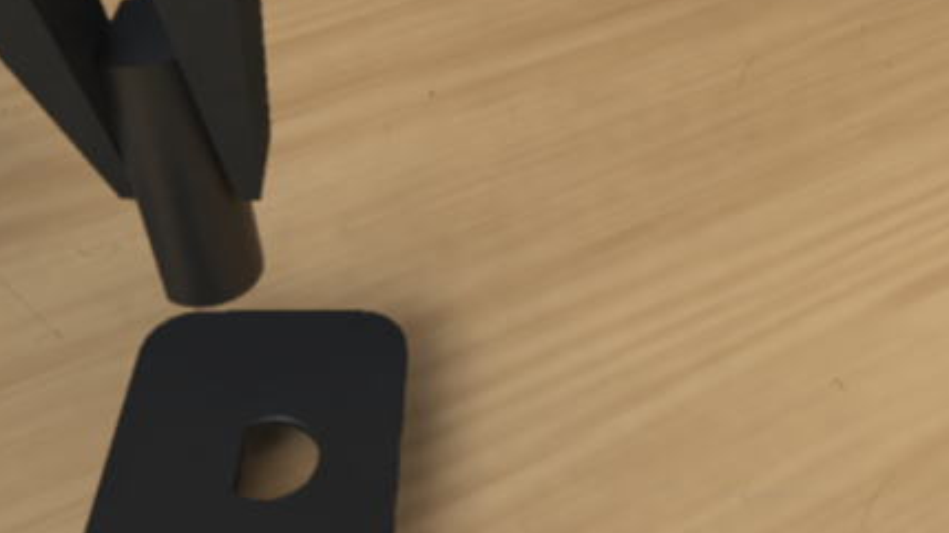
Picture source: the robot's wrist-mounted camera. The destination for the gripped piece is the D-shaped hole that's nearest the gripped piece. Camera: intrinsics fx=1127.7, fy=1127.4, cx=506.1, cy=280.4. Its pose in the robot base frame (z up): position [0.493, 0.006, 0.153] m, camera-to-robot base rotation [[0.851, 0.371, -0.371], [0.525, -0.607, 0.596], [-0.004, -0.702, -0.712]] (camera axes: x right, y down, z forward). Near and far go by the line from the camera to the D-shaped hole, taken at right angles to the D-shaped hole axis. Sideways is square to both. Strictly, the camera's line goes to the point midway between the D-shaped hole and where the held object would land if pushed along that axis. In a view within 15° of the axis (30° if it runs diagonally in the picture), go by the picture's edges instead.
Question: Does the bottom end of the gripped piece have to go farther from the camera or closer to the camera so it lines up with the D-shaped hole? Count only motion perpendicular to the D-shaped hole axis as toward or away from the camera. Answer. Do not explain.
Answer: closer
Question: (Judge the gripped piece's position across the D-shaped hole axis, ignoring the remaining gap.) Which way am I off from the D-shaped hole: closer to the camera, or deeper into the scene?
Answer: Deeper into the scene.
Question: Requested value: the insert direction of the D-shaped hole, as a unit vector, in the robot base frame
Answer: [0.00, 0.00, -1.00]
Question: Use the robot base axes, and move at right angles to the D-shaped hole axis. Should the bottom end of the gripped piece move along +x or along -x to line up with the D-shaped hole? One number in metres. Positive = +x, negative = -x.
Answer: 0.0036
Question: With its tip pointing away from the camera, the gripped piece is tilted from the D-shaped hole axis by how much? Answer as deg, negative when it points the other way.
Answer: 0.0
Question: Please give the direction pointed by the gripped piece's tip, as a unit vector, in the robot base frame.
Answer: [0.00, 0.00, -1.00]
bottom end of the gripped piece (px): (209, 268)
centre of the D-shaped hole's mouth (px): (268, 457)
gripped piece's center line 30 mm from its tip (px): (156, 73)
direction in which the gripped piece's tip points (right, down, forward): [0.00, 0.70, 0.71]
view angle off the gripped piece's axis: 47.2°
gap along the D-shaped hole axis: 0.0370 m
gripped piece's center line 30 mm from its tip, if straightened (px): (156, 73)
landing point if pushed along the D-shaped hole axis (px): (255, 440)
